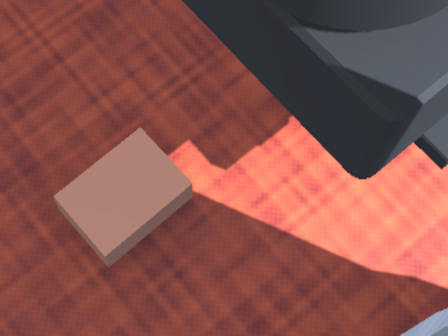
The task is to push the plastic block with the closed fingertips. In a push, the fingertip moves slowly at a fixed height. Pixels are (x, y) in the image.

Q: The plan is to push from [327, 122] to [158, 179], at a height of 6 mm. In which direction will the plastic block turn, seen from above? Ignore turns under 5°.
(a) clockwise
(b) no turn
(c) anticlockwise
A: b
